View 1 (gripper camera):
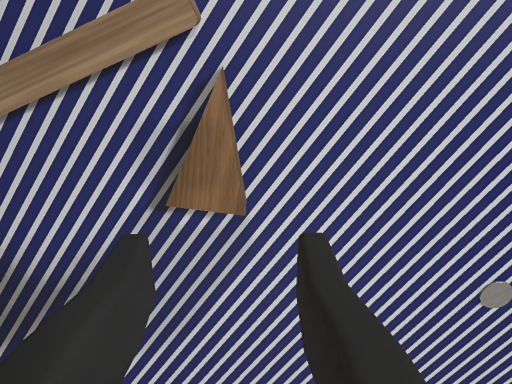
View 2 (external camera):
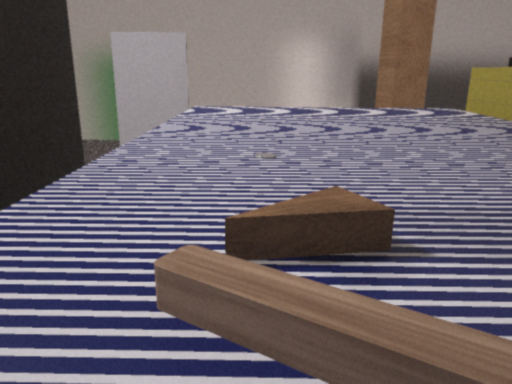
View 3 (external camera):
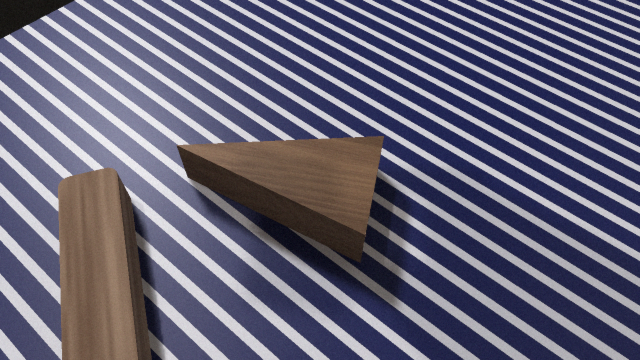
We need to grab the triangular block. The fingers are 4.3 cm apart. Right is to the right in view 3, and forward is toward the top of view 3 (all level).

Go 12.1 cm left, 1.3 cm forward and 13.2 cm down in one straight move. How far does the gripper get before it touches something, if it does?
All the way
